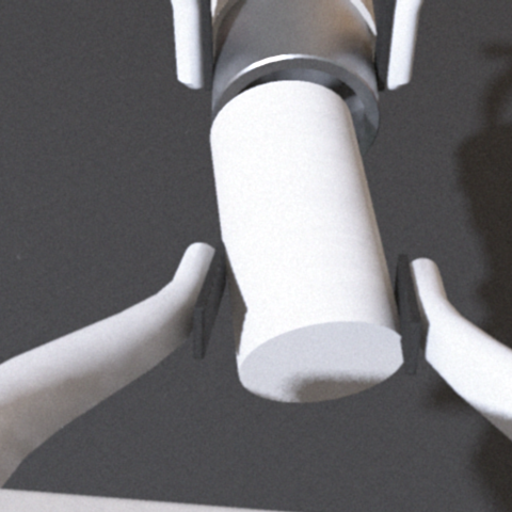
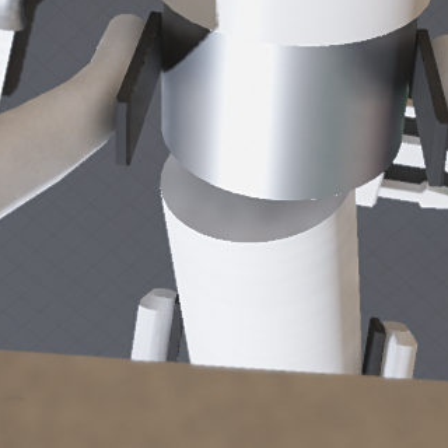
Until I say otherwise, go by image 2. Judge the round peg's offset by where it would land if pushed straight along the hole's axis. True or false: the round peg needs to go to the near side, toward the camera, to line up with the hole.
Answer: False

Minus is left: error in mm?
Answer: -3 mm

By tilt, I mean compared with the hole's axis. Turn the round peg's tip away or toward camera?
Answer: away

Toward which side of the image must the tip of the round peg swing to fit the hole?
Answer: Right

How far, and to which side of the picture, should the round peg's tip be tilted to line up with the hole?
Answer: 7° to the right

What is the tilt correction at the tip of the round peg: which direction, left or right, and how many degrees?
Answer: Right, 7°
